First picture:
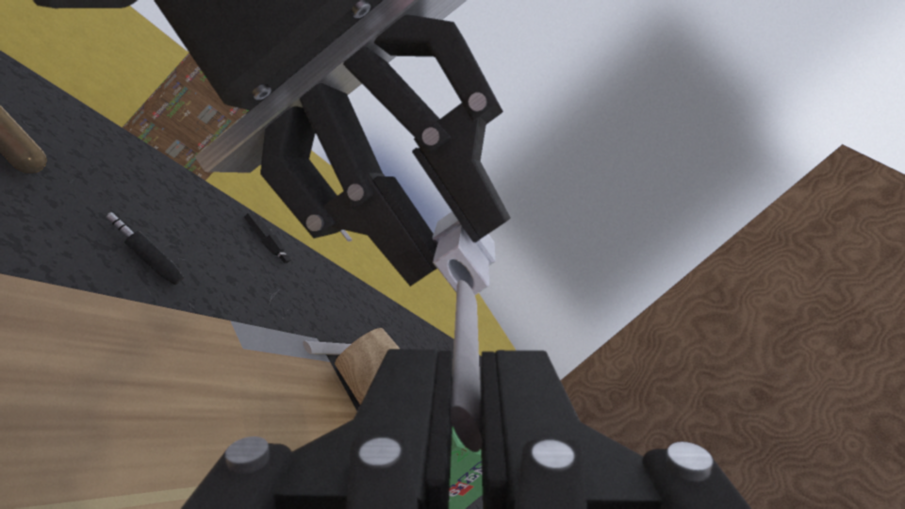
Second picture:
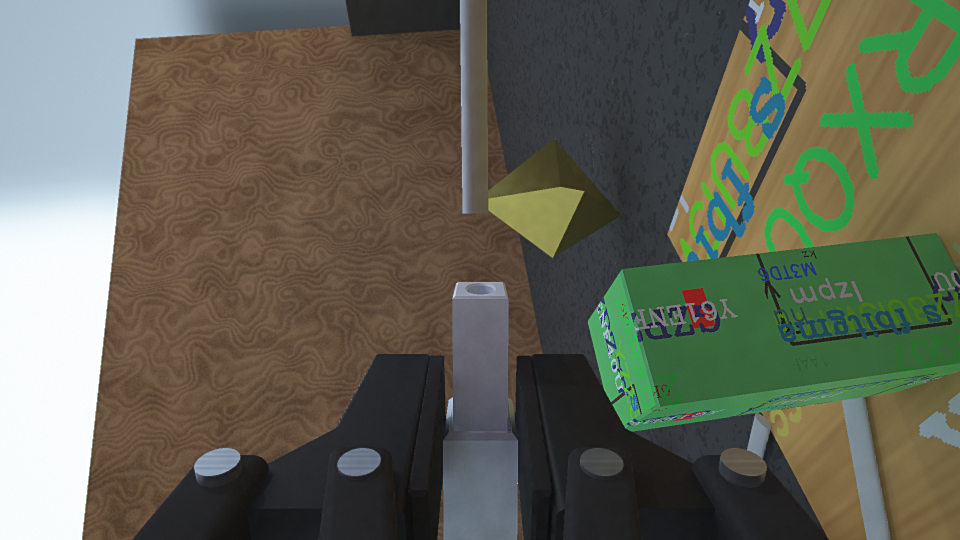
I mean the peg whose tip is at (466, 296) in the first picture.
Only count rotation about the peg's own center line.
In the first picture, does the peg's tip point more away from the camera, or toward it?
Away
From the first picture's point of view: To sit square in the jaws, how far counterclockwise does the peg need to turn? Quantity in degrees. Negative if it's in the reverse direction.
-23
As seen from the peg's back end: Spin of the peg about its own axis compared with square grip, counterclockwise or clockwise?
Counterclockwise
